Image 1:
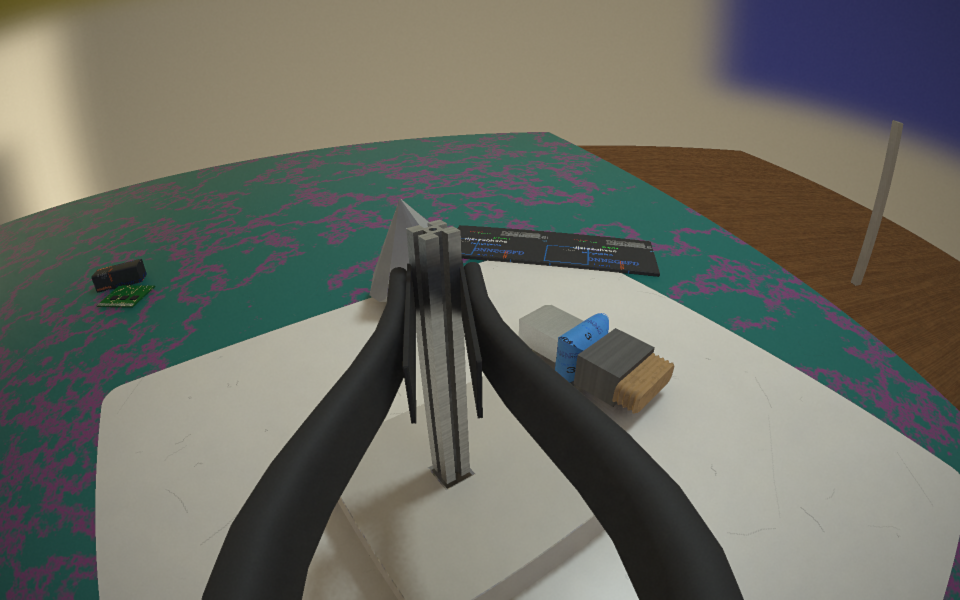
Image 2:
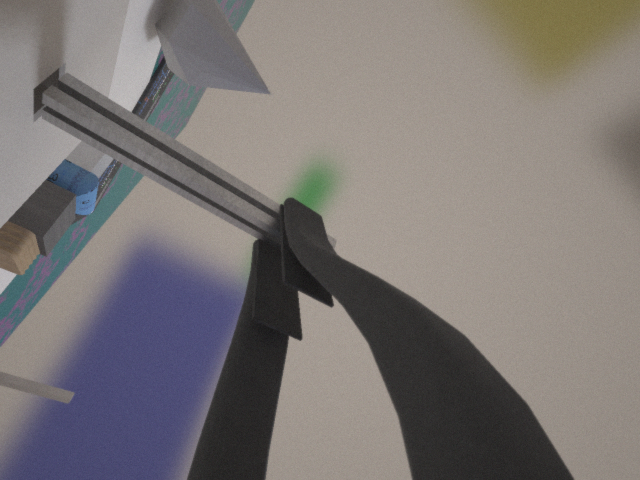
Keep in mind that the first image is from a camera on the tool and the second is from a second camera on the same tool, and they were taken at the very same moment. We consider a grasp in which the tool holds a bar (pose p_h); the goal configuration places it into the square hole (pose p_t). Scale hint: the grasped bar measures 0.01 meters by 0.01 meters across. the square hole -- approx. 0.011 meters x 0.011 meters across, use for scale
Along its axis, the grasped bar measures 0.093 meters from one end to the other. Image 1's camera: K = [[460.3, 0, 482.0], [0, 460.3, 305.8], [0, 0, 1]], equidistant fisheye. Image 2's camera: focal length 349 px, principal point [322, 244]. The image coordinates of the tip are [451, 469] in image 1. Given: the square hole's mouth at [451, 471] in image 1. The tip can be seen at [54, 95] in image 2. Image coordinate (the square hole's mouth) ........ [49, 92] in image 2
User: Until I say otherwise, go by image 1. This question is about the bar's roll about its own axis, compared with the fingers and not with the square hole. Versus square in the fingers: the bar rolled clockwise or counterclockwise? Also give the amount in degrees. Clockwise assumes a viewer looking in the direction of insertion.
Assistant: counterclockwise, 29 degrees
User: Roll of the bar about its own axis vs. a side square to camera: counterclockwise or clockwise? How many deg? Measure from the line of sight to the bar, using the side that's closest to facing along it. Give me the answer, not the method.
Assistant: counterclockwise, 29 degrees
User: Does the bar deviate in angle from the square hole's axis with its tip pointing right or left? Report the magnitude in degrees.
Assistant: 0 degrees
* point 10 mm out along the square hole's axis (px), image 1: [449, 453]
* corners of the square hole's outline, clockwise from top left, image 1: [430, 468], [455, 455], [472, 473], [447, 487]
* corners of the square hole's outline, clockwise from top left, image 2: [35, 89], [63, 66], [61, 95], [35, 118]
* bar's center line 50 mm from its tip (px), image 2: [222, 194]
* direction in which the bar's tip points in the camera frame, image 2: [-0.79, -0.47, -0.40]
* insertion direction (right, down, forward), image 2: [-0.79, -0.47, -0.40]
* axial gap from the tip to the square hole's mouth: 1.1 mm
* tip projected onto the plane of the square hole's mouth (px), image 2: [49, 92]
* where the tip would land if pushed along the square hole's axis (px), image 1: [451, 471]
